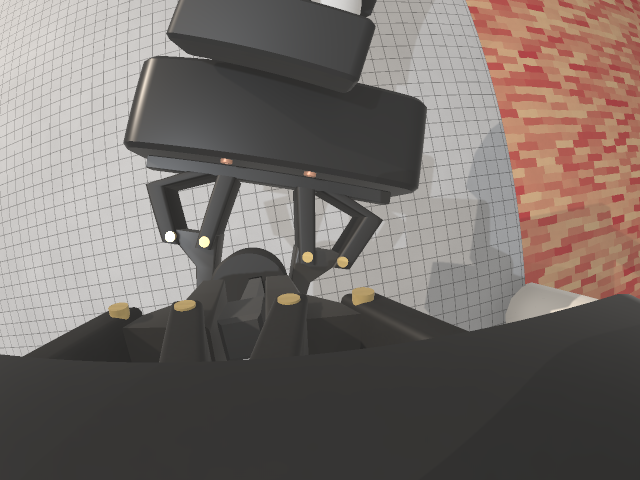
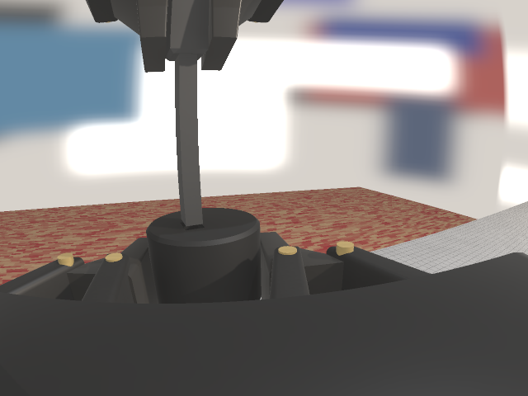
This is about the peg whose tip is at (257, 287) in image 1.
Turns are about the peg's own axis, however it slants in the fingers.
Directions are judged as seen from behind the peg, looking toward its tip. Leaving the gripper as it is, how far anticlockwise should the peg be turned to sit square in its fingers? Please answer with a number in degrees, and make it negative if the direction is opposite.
-7
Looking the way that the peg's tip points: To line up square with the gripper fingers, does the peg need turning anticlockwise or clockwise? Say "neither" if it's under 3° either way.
clockwise
